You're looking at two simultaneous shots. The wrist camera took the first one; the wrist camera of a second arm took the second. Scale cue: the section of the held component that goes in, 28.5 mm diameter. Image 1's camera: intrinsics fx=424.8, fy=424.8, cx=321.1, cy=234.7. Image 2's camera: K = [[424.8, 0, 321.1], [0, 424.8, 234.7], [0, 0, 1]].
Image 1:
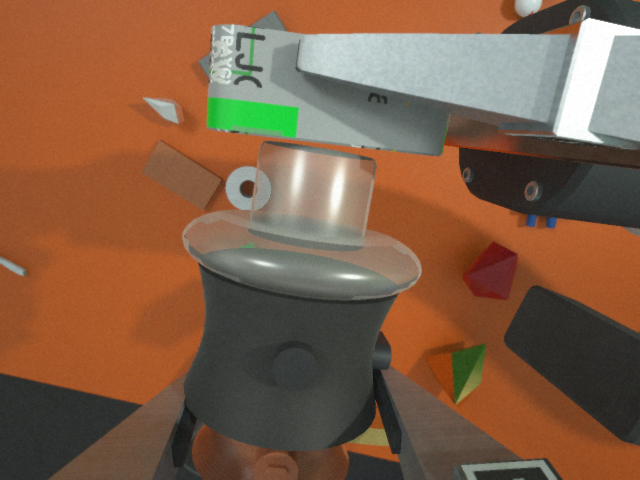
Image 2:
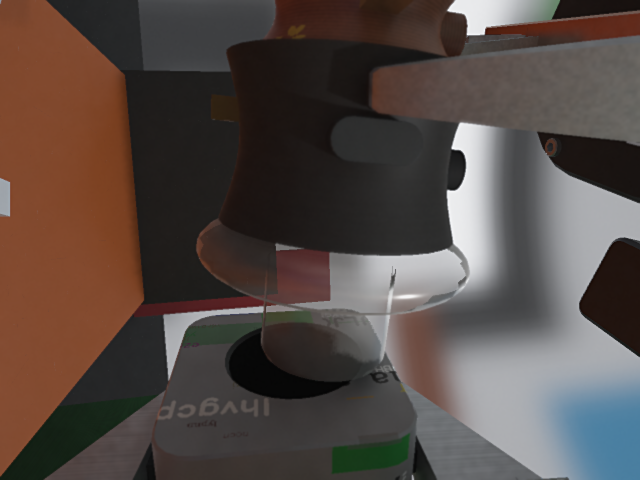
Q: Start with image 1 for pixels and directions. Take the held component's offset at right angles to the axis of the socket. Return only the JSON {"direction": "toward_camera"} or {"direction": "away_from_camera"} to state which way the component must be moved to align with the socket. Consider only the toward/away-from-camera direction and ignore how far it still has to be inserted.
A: {"direction": "away_from_camera"}
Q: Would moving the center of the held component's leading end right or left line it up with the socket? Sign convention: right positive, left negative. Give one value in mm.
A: -2.4
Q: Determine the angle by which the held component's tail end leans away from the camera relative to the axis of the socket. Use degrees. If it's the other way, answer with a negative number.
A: -6
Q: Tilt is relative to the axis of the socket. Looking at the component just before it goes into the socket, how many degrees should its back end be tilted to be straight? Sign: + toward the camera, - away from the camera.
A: -6°
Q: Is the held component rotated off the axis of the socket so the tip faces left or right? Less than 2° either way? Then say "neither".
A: right
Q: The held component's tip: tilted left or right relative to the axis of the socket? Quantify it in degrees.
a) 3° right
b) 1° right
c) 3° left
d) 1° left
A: a
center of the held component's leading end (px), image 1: (319, 151)
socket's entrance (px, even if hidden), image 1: (310, 139)
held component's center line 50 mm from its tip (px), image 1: (288, 346)
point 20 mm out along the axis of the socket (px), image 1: (302, 216)
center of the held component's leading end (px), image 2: (322, 349)
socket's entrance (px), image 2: (294, 354)
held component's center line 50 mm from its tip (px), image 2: (345, 129)
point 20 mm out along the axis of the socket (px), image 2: (293, 276)
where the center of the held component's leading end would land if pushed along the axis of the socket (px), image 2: (322, 357)
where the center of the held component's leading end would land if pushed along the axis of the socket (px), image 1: (320, 141)
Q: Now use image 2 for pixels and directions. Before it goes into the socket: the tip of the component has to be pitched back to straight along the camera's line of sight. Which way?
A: Away from the lens
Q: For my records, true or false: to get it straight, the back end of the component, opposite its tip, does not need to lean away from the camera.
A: True
